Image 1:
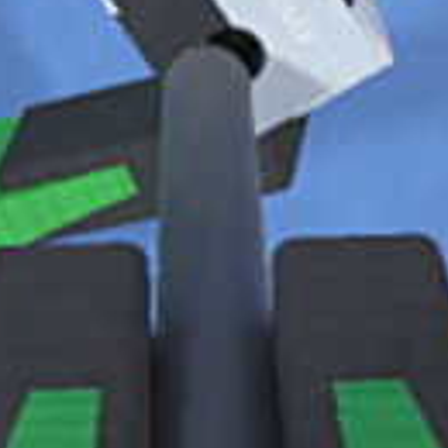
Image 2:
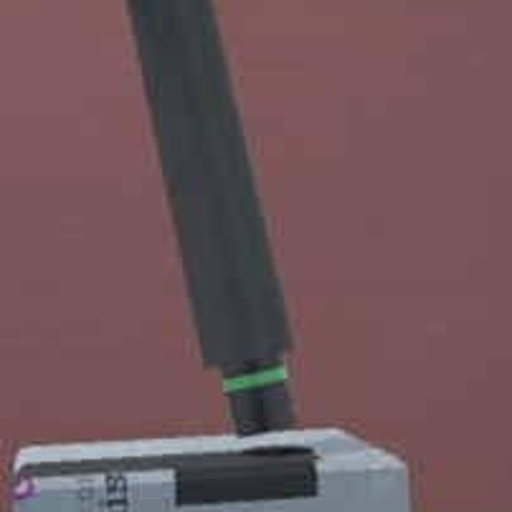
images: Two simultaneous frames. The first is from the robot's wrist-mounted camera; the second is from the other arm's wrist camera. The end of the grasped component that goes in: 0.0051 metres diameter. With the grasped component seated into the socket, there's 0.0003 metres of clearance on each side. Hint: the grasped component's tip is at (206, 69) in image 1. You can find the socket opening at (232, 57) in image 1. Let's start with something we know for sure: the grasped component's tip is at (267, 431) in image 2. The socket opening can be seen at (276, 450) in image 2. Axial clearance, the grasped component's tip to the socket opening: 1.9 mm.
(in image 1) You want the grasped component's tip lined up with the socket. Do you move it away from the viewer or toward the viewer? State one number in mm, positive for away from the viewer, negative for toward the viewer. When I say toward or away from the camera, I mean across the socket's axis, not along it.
0.0
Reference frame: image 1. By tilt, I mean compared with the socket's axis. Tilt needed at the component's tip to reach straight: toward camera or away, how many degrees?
Toward, 11°
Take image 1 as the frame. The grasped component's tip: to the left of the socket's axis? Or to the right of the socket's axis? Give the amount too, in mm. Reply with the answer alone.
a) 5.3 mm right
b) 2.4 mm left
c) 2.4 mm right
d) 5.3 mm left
b
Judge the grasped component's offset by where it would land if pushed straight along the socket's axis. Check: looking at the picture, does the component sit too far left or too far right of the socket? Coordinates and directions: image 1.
Too far left
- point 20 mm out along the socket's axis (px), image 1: (242, 176)
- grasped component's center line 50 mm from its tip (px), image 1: (213, 324)
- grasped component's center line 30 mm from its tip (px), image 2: (186, 74)
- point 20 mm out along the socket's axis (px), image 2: (264, 206)
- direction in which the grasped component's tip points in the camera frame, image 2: [0.22, 0.96, -0.17]
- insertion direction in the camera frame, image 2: [0.04, 0.99, -0.11]
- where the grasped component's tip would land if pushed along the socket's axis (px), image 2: (268, 455)
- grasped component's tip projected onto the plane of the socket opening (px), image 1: (205, 59)
